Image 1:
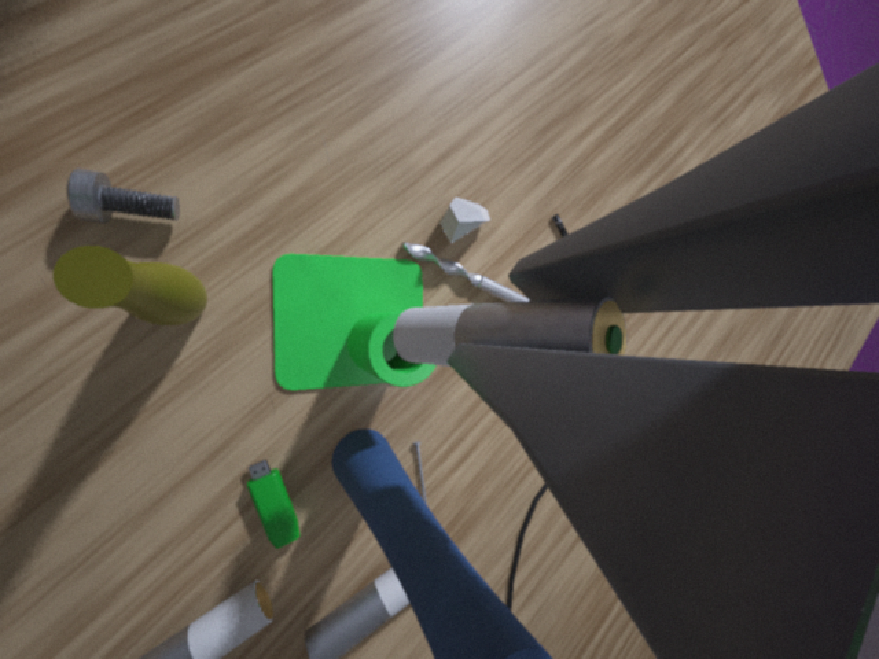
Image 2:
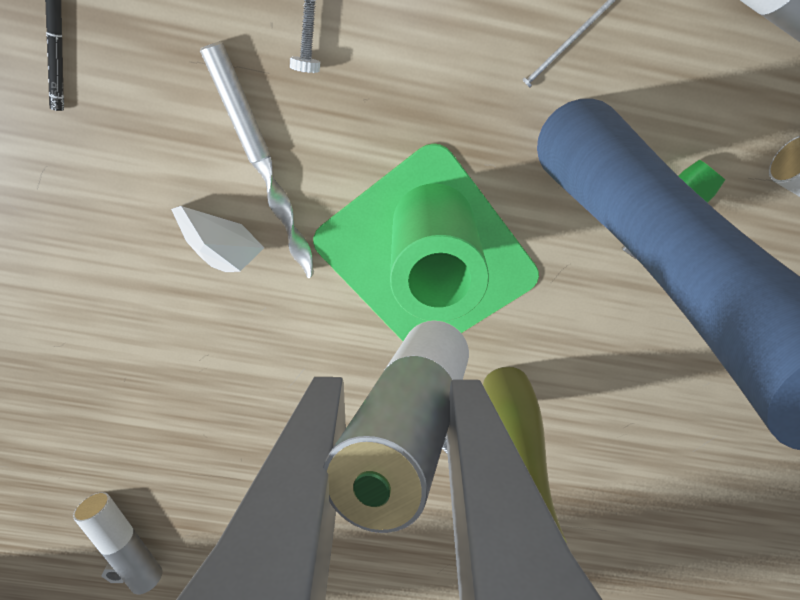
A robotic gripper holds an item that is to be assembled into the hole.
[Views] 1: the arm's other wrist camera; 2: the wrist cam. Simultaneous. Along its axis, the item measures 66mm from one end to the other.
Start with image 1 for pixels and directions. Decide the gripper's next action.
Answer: Swing the item's back end 4 degrees toward the bottom of the picture and 19 degrees toward the viewer, pivoting on its leading end. Move the item 5.6 mm toward the bottom of the picture and 6.3 mm away from the viewer. Then slide it straight in.
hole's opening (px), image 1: x=405, y=349
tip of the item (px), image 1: x=414, y=335
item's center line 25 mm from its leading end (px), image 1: x=469, y=336
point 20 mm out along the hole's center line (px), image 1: x=423, y=353
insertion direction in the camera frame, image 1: [-0.39, -0.02, 0.92]
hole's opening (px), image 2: x=439, y=280
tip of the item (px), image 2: x=436, y=351
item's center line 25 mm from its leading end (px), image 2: x=418, y=388
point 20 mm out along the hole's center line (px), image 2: x=443, y=315
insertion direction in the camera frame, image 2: [0.01, -0.51, 0.86]
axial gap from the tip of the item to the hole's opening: 25.7 mm
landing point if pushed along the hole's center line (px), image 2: x=432, y=303
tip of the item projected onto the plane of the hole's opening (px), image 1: x=393, y=333
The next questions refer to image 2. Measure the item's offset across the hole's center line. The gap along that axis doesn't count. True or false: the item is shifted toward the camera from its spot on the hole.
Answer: False
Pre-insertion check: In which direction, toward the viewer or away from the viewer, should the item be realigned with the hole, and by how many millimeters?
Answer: Toward the viewer, 8.0 mm
